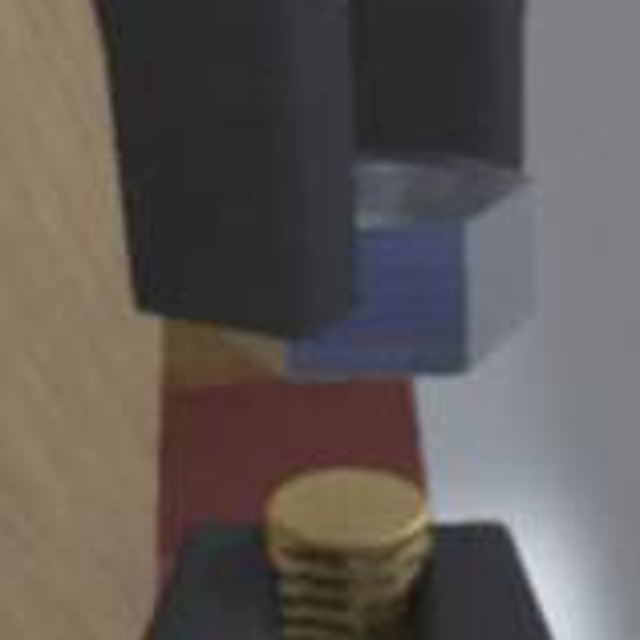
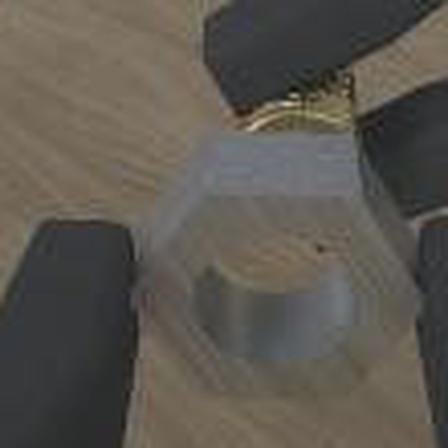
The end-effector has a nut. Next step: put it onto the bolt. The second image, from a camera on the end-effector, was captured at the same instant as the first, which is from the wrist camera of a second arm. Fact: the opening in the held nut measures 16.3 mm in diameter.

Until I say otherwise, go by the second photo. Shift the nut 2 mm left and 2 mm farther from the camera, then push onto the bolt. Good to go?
No. That move goes the wrong way. Move the nut 2 mm right and 2 mm farther from the camera. Then guide it straight on.
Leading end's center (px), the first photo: (374, 324)
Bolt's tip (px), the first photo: (348, 503)
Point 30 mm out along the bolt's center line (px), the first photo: (348, 210)
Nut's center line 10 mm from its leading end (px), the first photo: (372, 223)
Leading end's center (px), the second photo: (275, 232)
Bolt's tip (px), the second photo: (296, 166)
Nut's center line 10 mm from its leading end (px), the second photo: (276, 283)
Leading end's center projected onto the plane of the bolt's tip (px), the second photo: (277, 155)
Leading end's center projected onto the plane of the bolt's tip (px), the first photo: (373, 497)
